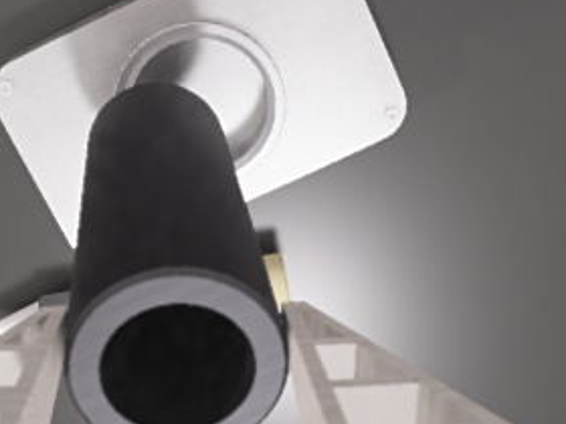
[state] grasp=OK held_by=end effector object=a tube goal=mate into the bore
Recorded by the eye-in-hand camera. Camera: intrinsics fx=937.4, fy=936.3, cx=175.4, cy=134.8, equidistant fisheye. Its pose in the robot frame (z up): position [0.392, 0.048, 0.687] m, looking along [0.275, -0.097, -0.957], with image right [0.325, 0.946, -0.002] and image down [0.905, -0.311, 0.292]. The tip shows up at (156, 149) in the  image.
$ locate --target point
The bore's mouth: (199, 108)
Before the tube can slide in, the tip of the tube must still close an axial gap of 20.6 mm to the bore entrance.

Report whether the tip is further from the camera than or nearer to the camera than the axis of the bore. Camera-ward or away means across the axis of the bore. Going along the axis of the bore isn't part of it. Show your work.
Tip at (156, 149), bore at (199, 108)
Gap along the axis ≈ 20.6 mm
Pushed straight in, it lands at (158, 125)
Its miss has a component of 17.3 px further from the camera
Scale that way ≈ 3.61 px/mm
Offset = 17.3 / 3.61 = 4.8 mm
=> further

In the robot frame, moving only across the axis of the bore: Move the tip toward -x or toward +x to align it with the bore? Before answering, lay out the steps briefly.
Move to the right ≈ 11.0 mm, along [0.32, 0.95, 0.00]
Move further from the camera ≈ -4.8 mm, along [0.95, -0.32, 0.00]
x: 11.0 × 0.32 + -4.8 × 0.95 = -1.0 mm
=> -x

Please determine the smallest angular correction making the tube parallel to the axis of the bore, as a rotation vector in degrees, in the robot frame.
[2, -3, 0]

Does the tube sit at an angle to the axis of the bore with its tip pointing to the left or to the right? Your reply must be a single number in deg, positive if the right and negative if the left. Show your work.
Tip at (156, 149)
50 mm back along its center line: (164, 234)
If it were straight, that would be at (150, 227)
The difference has a component of 13.5 px to the right
At about 5.1 px/mm, that's 13.5 / 5.1 = 2.6 mm
Its back end leans asin(2.6 / 50) = 3° that way, so its tip points to the left
=> -3

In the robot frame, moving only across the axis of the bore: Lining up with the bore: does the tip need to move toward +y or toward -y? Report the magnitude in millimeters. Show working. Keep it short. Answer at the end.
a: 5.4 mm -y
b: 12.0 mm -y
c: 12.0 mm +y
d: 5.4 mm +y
Move to the right ≈ 11.0 mm, along [0.32, 0.95, 0.00]
Move further from the camera ≈ -4.8 mm, along [0.95, -0.32, 0.00]
y: 11.0 × 0.95 + -4.8 × -0.32 = 12.0 mm
=> c

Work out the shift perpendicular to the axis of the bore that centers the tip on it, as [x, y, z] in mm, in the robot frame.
[-1.0, 12.0, 0.0]

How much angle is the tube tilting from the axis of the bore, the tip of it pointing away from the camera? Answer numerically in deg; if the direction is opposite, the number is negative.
-2

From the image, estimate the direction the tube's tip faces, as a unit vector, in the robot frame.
[-0.05, -0.04, -1.00]

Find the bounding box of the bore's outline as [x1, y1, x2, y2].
[130, 40, 268, 173]

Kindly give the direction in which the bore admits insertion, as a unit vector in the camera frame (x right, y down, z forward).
[0.00, -0.29, 0.96]

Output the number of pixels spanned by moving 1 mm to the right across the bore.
3.8

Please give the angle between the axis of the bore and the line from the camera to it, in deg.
15

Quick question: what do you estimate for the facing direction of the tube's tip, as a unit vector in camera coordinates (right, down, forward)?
[-0.05, -0.32, 0.95]

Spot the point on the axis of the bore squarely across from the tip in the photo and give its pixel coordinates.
(201, 130)

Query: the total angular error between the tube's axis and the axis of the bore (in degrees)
4
